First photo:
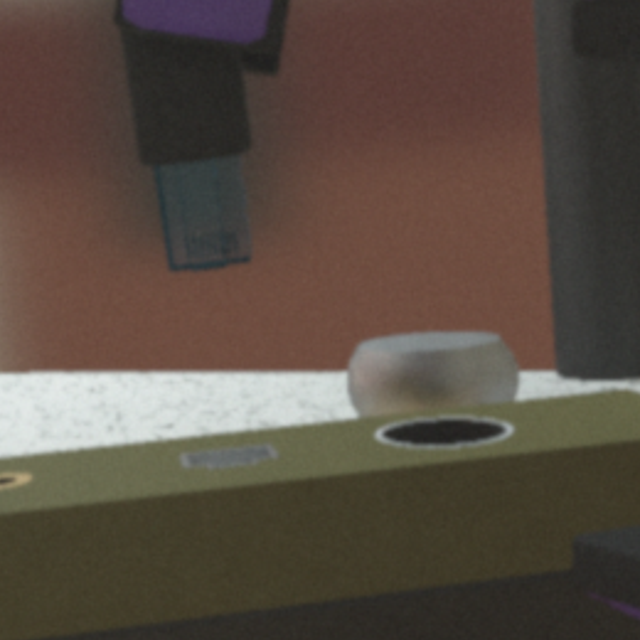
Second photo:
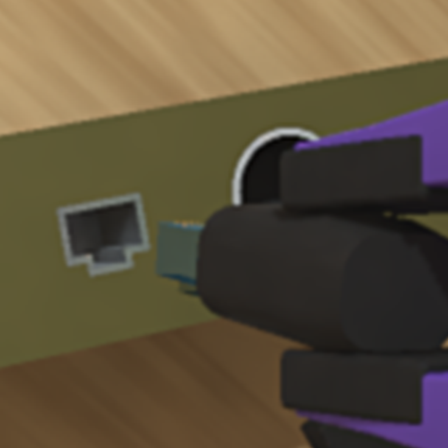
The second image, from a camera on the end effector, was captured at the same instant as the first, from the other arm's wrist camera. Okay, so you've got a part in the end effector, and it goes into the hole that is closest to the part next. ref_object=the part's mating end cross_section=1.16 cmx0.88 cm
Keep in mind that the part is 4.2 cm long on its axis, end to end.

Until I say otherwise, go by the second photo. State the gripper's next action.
Swing the part's back end 7 deg toward the top of the picture and 3 deg away from the viewer, pivoting on its tip. Roll it 11 deg anticlockwise, as seen from its back end. Shift the part 3.9 mm toward the top of the picture. Then push it straight in.
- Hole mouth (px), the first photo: [228, 455]
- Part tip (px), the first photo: [212, 263]
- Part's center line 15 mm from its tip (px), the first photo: [197, 158]
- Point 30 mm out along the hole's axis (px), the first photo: [210, 253]
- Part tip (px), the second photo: [198, 248]
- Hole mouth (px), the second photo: [103, 229]
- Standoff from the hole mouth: 28.6 mm
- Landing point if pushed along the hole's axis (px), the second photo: [106, 254]
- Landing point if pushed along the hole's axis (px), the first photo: [229, 462]
